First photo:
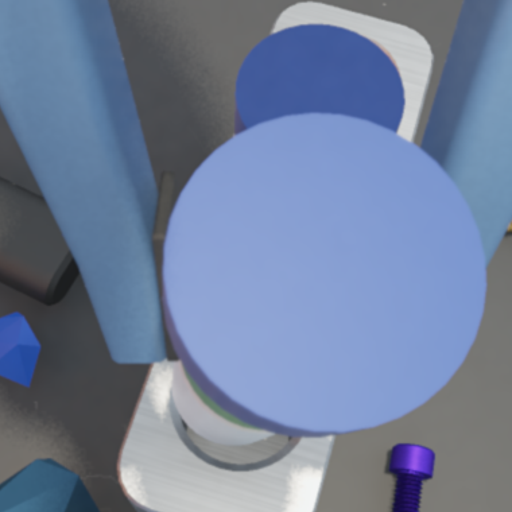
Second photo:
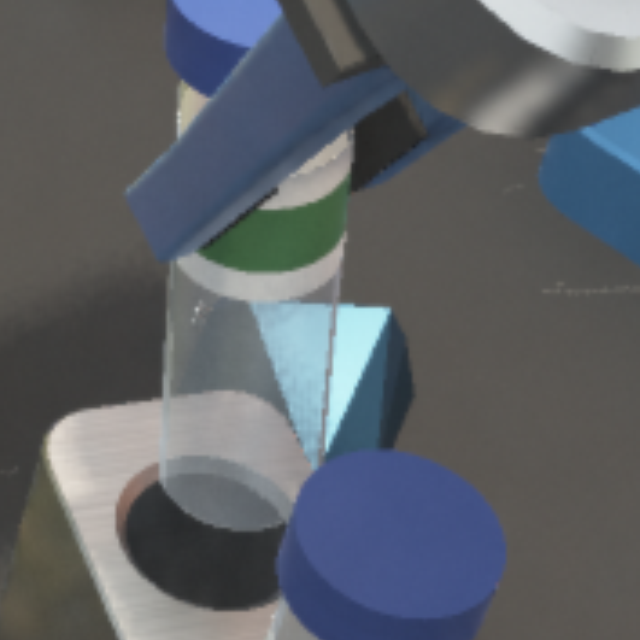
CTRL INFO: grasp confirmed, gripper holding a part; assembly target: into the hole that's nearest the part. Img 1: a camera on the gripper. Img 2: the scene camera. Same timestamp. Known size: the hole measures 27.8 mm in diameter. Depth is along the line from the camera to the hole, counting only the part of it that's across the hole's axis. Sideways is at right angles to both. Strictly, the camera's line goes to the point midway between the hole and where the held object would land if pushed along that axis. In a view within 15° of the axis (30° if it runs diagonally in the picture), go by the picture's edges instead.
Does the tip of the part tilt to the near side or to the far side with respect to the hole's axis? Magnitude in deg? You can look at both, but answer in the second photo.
Near side, 2.3 degrees

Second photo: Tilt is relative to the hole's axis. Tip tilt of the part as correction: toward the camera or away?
As correction, the tip should be tilted 2.3° away from the camera.

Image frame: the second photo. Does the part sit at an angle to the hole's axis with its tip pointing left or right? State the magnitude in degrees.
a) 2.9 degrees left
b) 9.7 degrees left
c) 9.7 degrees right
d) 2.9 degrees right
c

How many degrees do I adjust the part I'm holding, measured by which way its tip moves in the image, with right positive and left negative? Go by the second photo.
-9.7°

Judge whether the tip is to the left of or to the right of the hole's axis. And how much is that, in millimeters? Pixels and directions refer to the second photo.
Right, 1.3 mm

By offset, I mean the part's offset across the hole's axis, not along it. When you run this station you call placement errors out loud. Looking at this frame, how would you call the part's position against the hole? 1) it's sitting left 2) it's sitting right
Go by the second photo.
2

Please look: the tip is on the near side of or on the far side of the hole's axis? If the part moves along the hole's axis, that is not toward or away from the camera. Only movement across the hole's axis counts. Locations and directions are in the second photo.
Far side

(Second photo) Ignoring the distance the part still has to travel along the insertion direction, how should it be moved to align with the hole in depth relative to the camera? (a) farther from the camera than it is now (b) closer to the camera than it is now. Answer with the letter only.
b
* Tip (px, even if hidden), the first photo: [233, 382]
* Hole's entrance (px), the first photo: [241, 399]
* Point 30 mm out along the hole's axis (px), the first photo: [245, 360]
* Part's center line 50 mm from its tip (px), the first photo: [263, 346]
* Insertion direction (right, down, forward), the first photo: [-0.05, 0.37, 0.93]
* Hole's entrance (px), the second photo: [212, 532]
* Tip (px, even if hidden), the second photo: [239, 475]
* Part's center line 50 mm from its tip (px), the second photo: [256, 243]
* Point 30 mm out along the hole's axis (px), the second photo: [251, 413]
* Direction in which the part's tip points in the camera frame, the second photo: [0.06, 0.77, 0.64]
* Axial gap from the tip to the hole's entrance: 13.8 mm
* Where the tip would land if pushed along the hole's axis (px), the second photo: [222, 528]
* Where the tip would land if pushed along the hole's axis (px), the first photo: [232, 398]

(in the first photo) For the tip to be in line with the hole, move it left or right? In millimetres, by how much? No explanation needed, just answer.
Right, 1.9 mm

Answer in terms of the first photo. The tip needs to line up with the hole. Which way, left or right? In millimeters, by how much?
Right, 1.9 mm
